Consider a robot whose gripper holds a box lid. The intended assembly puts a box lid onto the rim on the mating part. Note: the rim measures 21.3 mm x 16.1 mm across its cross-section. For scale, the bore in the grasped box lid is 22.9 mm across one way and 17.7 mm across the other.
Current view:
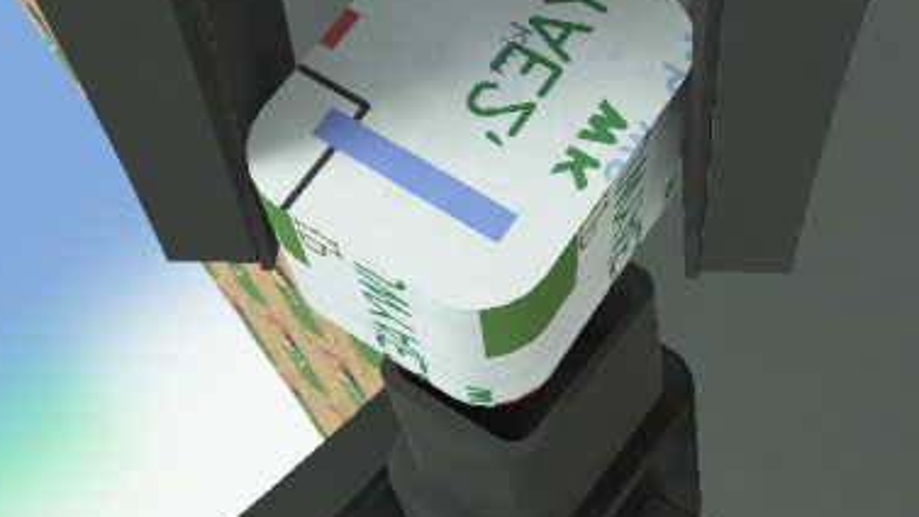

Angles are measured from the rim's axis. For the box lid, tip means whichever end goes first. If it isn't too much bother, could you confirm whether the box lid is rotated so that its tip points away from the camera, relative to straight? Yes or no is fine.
Yes
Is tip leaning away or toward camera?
away
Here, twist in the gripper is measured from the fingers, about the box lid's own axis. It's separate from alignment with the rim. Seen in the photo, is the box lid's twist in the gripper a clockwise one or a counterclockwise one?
It's a clockwise twist.
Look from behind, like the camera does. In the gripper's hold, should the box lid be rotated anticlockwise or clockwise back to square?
It should be rotated anticlockwise by 31 degrees.
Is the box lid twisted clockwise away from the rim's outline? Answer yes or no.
No
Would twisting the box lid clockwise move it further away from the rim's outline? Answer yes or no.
No
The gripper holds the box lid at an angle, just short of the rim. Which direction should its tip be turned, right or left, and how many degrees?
Right, 3 degrees
